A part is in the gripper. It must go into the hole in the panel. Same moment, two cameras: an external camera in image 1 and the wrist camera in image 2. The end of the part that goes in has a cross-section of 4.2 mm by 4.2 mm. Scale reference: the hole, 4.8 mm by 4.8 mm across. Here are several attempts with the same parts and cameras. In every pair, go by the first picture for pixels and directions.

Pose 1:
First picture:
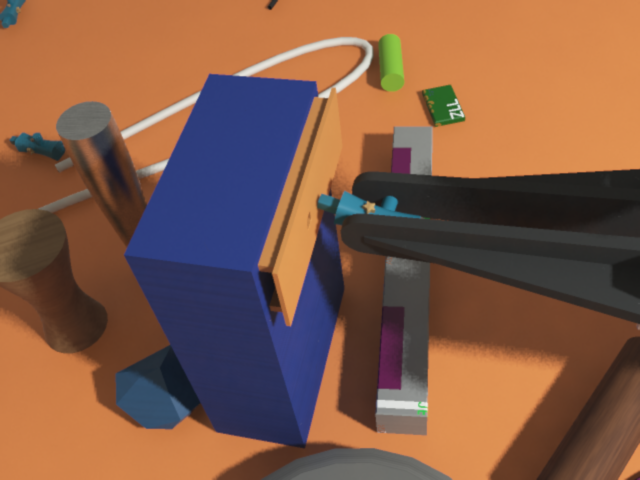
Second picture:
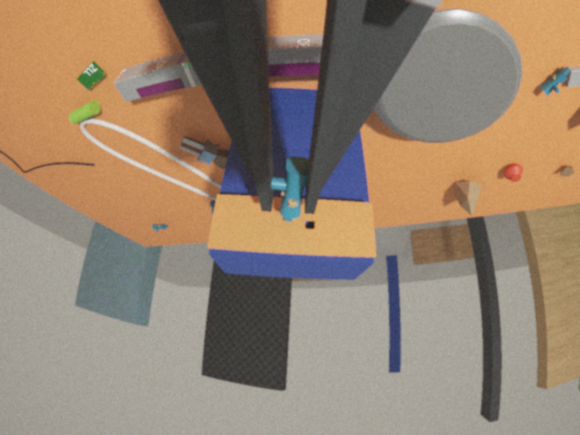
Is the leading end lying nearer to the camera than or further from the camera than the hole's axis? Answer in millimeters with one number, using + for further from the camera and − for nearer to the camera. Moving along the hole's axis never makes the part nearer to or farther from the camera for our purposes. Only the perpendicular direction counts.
8.4
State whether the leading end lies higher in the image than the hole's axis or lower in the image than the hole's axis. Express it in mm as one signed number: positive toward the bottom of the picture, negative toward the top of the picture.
-7.1
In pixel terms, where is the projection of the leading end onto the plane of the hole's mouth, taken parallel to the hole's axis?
(317, 200)
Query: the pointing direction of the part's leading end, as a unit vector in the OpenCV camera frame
[-0.94, -0.32, 0.10]

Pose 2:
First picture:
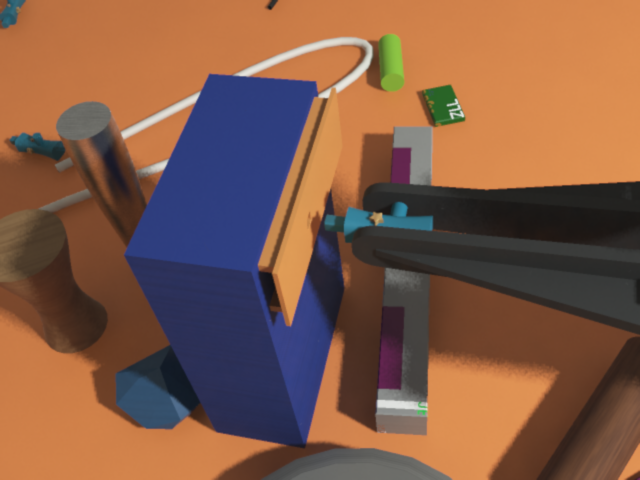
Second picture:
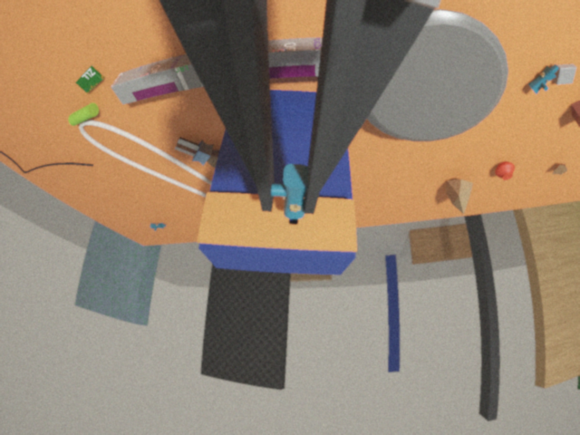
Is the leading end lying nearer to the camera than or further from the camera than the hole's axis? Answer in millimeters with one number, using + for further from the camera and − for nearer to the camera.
0.0
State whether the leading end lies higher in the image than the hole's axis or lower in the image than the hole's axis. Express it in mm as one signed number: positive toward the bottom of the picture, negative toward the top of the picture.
0.0
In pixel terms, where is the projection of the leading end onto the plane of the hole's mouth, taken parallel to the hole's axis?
(309, 220)
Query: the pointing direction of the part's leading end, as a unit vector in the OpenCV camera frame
[-0.97, -0.12, 0.22]

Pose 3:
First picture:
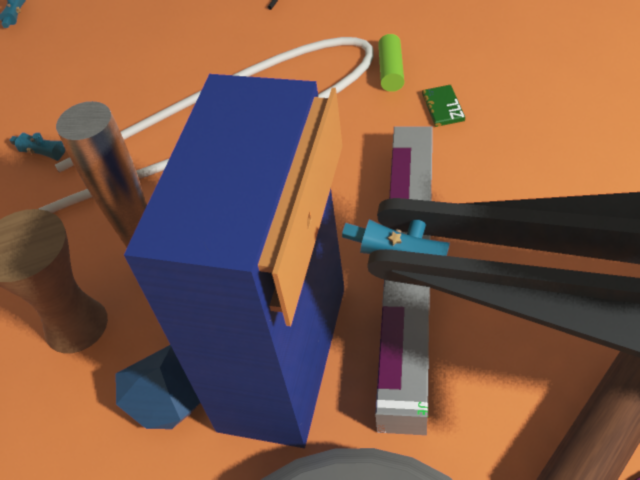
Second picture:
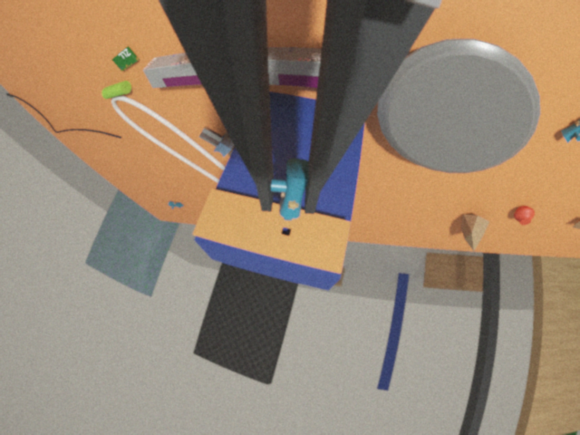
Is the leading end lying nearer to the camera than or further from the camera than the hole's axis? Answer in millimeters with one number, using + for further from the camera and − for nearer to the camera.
2.1
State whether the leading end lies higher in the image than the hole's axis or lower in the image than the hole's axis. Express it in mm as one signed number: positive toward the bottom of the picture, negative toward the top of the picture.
1.8
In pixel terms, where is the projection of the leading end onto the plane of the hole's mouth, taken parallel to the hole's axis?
(309, 226)
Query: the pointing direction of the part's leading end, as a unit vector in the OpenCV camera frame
[-0.95, -0.28, 0.11]

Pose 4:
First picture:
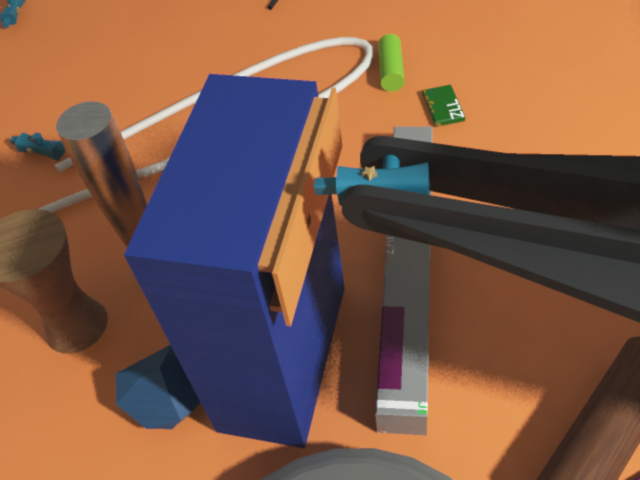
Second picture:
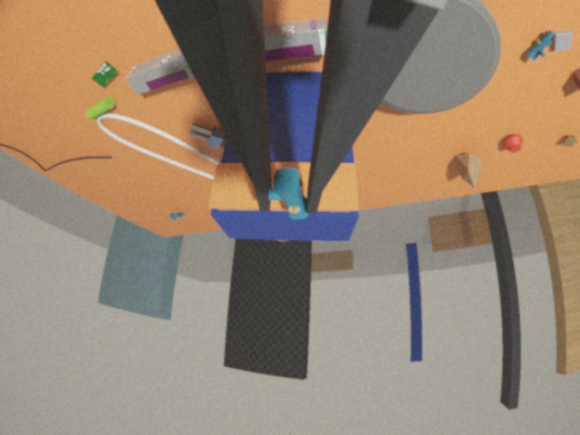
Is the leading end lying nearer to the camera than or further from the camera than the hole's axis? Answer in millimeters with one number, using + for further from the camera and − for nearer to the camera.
-17.7
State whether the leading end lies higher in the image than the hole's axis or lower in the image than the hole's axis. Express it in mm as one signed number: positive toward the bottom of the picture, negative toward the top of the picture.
-11.1
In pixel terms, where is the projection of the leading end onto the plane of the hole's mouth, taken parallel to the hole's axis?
(299, 184)
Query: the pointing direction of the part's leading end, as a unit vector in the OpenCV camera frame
[-0.98, 0.02, 0.17]

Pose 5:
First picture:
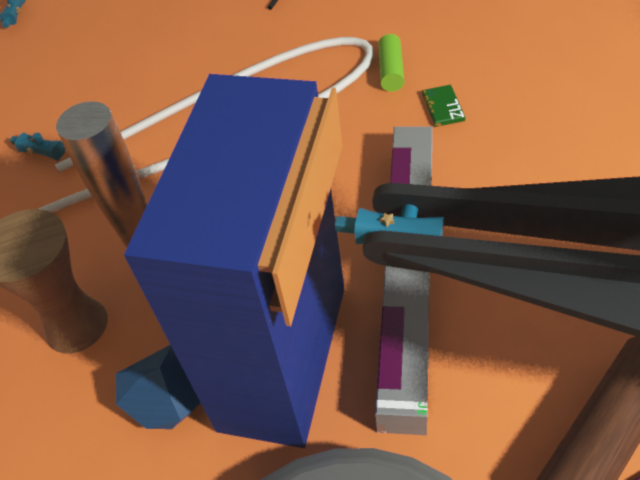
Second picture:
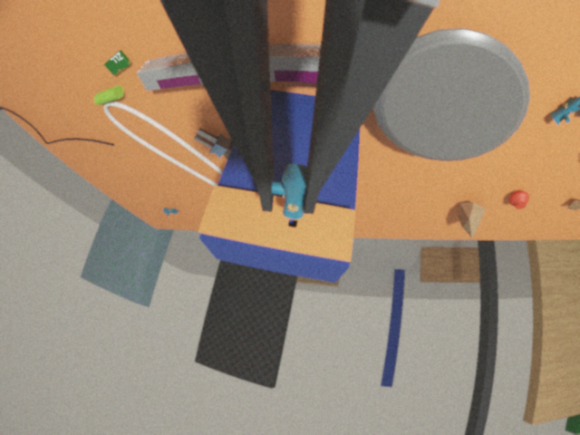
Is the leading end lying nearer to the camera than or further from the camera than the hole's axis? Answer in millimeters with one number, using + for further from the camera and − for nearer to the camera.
0.0
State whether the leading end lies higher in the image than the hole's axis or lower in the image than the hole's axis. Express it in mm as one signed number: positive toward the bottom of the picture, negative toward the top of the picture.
0.0
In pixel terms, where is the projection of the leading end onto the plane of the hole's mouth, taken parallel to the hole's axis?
(309, 220)
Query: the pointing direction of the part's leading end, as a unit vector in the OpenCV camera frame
[-0.97, -0.12, 0.22]
